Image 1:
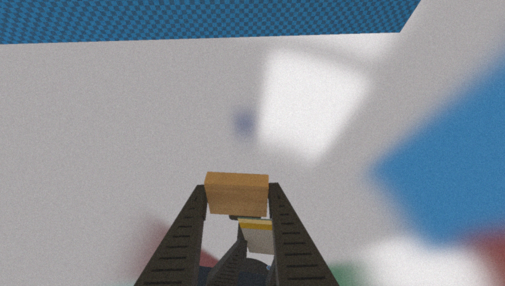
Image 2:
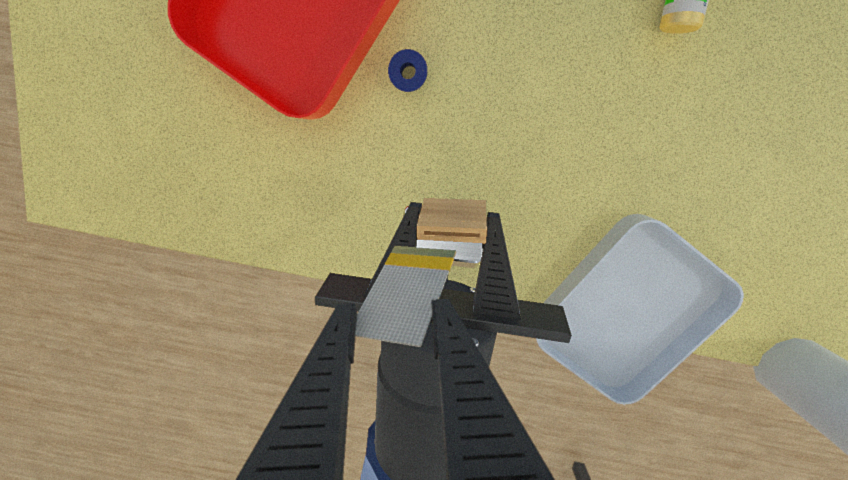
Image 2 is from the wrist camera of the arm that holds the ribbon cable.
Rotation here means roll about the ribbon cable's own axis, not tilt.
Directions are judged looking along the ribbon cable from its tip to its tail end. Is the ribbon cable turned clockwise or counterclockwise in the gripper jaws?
clockwise

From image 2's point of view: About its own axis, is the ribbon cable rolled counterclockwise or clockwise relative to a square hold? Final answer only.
counterclockwise

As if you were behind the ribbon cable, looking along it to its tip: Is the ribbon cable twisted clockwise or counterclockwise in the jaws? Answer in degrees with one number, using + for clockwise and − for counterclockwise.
-10

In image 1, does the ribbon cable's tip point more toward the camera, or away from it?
toward

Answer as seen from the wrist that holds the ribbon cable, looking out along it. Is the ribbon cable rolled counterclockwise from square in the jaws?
yes
